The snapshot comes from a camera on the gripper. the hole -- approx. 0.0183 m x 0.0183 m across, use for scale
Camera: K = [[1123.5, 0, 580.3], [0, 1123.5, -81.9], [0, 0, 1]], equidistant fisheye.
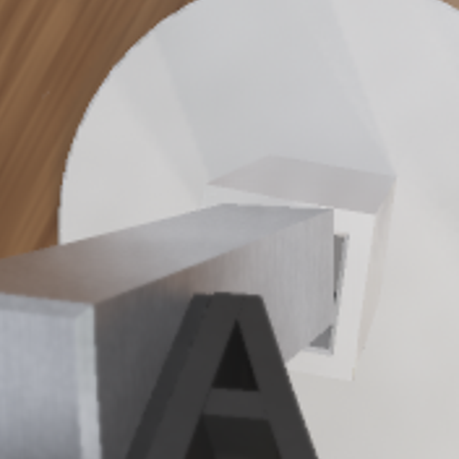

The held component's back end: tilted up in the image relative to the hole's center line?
yes
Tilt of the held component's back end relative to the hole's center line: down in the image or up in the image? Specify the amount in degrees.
up, 2°
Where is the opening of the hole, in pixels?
[277, 284]
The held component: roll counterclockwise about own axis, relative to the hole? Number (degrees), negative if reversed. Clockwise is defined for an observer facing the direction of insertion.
9
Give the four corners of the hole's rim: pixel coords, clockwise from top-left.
[227, 215], [343, 237], [328, 350], [213, 328]
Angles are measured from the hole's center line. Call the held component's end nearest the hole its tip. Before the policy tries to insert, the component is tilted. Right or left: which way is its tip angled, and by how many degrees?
Right, 6 degrees
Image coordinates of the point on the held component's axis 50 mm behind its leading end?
[160, 321]
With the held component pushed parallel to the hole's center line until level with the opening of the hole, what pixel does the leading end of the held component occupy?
[283, 257]
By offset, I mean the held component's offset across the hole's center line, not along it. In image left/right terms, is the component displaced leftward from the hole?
No
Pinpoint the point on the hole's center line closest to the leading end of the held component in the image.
[273, 288]
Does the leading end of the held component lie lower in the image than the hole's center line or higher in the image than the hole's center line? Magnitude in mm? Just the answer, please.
higher, 4.2 mm
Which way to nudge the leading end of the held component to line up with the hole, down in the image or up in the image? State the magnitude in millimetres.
down, 4.2 mm
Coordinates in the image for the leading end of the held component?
[280, 261]
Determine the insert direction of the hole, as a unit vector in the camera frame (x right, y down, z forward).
[-0.11, 0.13, 0.99]
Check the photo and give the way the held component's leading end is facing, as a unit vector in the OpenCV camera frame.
[0.00, 0.16, 0.99]
